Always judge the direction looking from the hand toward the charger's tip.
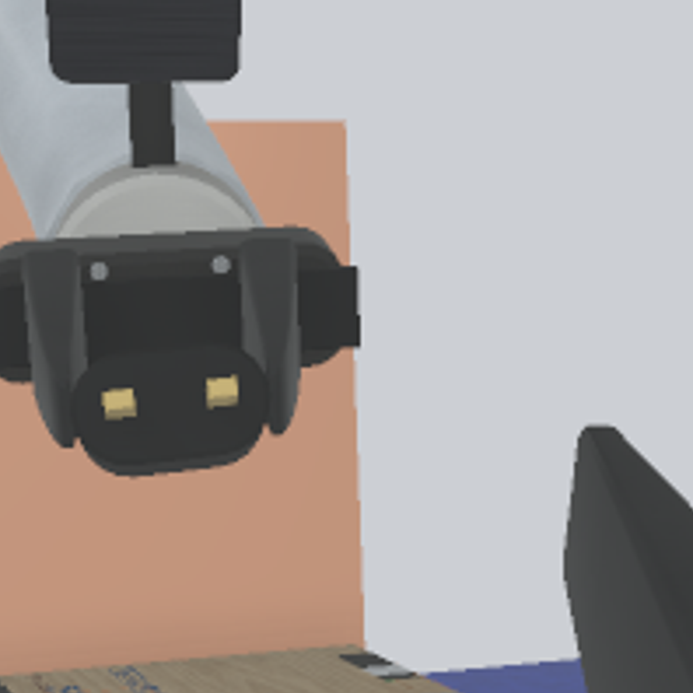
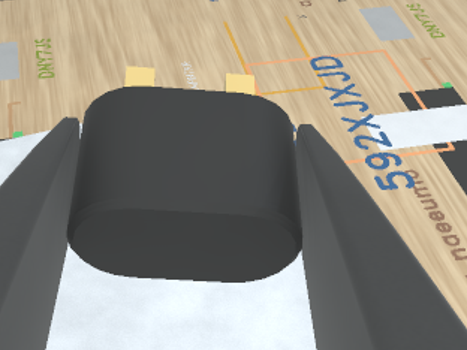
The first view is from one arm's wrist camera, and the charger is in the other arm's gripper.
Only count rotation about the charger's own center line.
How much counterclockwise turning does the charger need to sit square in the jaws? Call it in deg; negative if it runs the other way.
3
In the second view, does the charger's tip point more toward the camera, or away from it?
Away
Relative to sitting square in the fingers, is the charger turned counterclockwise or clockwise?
Clockwise
